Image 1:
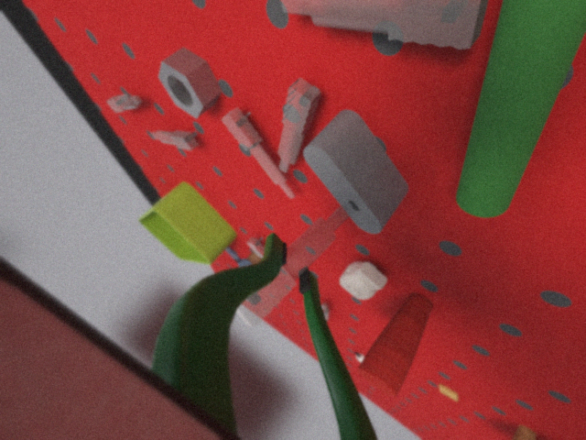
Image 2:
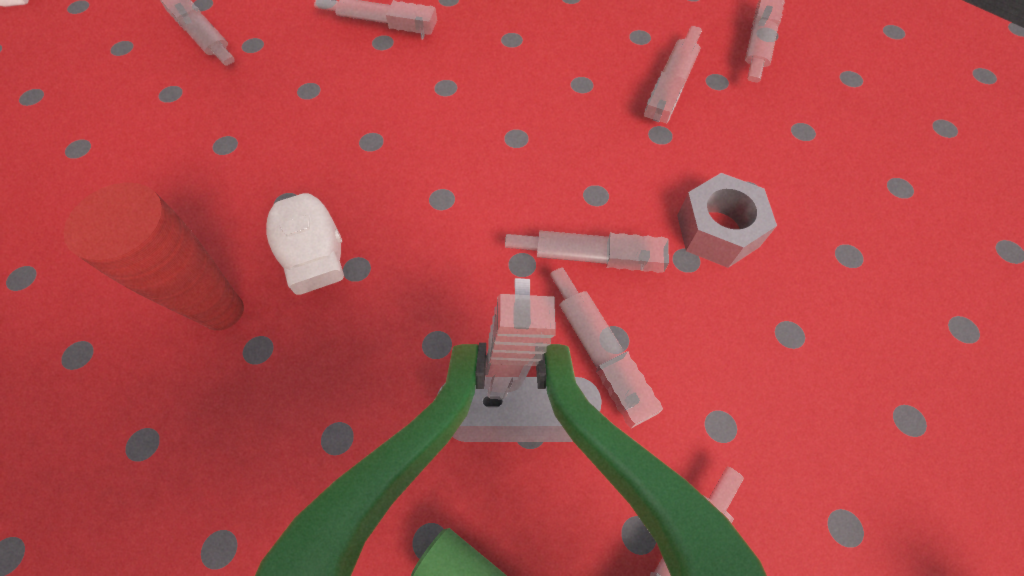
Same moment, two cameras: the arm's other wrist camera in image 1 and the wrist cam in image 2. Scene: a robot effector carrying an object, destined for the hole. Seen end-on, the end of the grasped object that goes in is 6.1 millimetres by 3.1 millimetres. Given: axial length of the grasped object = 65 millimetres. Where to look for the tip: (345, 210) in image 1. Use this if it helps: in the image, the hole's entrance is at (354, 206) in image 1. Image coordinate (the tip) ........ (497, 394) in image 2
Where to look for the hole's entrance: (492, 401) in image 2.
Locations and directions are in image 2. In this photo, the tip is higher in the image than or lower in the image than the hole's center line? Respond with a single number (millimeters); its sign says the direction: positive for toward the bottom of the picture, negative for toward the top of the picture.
-1
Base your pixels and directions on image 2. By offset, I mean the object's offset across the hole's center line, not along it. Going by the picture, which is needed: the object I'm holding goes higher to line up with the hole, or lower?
lower
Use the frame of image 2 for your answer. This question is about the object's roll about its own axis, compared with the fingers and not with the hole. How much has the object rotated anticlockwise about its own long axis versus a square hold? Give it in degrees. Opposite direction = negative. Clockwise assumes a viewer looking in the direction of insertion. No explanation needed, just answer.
0
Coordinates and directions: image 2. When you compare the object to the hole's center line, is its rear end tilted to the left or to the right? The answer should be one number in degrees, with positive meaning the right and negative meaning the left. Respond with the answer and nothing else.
7
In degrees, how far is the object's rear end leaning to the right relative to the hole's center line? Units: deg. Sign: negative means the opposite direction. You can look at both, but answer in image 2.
7
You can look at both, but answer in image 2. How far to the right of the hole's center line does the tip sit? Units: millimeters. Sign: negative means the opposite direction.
2
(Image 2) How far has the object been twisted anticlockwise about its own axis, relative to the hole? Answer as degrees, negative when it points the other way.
0
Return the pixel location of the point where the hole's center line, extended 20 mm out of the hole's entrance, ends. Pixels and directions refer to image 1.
(330, 237)
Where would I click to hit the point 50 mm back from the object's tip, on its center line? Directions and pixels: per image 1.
(269, 286)
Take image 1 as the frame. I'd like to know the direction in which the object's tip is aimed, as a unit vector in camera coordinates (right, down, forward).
[0.66, -0.60, 0.44]
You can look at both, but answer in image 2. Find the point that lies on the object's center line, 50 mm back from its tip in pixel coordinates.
(518, 337)
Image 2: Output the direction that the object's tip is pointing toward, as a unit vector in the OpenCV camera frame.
[-0.12, 0.44, 0.89]
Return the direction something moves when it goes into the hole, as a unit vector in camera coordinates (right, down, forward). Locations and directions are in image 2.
[0.00, 0.45, 0.89]
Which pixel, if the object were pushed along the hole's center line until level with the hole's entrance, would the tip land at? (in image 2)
(497, 398)
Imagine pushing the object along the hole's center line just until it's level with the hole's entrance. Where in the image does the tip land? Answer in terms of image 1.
(350, 204)
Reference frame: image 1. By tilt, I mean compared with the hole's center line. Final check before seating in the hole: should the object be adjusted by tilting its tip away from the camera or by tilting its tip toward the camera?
It should be adjusted by tilting its tip 3° toward the camera.
